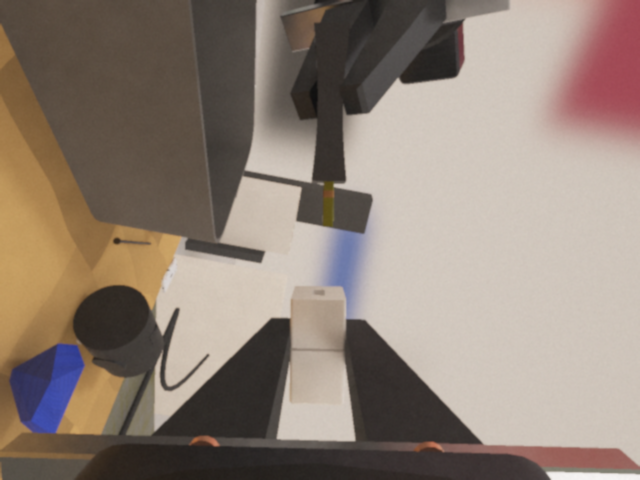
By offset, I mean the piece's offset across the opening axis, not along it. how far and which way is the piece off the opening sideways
2.7 mm right

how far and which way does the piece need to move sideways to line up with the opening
2.7 mm left
